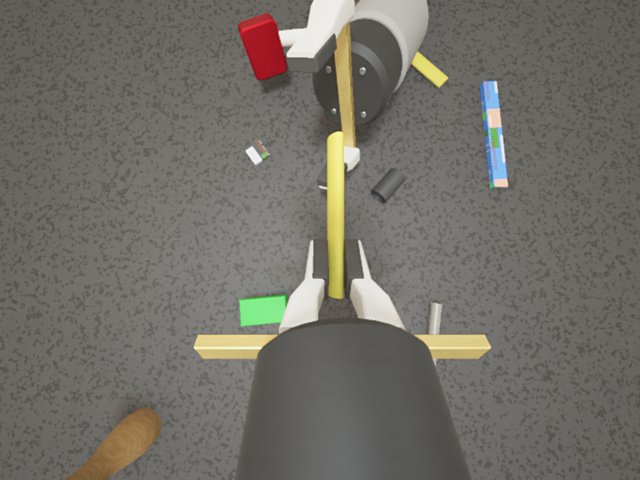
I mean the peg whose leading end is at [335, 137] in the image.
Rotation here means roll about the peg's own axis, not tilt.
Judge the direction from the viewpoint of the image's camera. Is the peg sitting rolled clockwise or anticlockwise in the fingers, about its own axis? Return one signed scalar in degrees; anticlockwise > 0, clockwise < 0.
-16

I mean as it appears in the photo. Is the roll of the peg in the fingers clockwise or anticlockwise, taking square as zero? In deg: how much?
16 deg clockwise

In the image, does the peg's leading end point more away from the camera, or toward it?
away

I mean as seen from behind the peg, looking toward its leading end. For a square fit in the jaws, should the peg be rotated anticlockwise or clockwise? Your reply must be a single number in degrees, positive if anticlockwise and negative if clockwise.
16
